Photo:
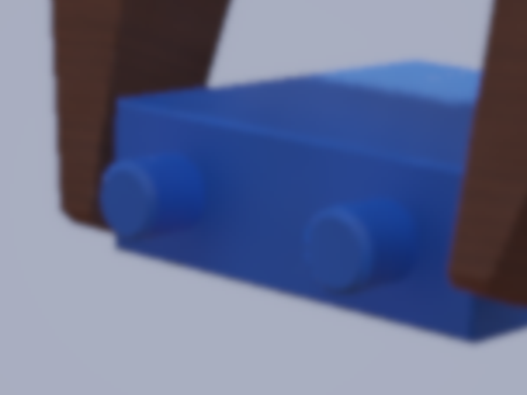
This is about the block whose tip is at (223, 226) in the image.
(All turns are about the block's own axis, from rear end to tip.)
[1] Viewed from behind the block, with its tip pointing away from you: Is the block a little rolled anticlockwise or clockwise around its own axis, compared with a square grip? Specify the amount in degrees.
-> anticlockwise, 4 degrees
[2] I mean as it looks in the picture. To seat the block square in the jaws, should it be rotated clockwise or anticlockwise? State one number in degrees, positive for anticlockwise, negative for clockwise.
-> 4
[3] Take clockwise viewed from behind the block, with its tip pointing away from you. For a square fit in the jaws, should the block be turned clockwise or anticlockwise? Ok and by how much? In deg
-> clockwise, 4 degrees
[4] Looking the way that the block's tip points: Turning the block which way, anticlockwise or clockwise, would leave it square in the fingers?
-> clockwise
